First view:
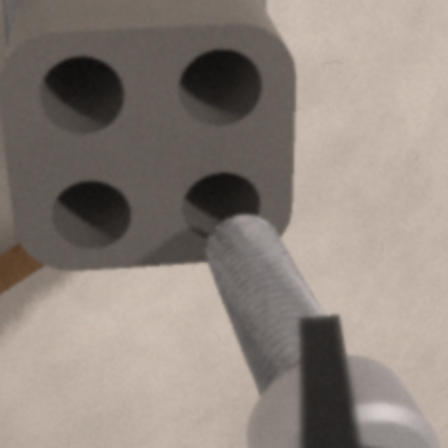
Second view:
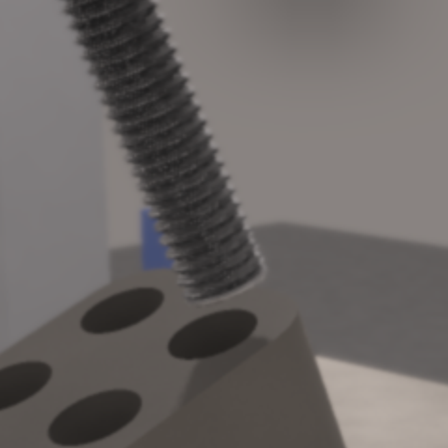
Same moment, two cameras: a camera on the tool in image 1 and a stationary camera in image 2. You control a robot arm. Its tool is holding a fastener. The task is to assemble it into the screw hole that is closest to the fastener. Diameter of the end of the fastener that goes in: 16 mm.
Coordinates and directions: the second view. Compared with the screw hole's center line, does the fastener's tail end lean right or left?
Left

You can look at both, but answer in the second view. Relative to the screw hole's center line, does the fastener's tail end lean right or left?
Left

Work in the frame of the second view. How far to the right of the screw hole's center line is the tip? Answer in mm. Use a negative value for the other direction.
5.4

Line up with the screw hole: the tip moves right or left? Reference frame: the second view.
Left

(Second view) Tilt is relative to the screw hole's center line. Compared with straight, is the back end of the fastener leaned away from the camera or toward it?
Away from the camera

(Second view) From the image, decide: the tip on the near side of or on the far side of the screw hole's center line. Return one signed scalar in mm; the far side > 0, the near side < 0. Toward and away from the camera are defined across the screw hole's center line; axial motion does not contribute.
-2.7

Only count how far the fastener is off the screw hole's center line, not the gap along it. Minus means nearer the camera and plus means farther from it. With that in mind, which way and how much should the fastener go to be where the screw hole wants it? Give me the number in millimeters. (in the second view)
+2.7 mm

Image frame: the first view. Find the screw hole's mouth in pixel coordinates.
(221, 206)

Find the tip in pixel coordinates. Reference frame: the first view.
(241, 247)

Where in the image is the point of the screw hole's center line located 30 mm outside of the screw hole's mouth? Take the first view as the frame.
(242, 287)

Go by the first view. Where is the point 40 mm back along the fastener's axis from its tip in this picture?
(288, 342)

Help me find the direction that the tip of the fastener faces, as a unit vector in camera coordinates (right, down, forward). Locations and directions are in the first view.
[-0.22, -0.22, 0.95]

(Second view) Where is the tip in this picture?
(227, 287)

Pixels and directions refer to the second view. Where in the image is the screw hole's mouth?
(212, 334)

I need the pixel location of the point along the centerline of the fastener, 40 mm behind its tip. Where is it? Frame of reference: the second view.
(136, 70)

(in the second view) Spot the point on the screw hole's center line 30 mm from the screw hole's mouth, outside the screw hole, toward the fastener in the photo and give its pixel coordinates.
(155, 184)

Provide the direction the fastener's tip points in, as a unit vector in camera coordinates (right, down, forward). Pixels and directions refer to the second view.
[0.34, 0.85, 0.40]

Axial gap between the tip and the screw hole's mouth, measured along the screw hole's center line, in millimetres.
8.7 mm

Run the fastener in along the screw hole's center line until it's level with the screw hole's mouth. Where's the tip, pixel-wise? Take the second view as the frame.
(243, 329)

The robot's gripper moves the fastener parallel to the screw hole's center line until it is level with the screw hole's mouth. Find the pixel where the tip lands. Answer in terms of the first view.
(235, 226)
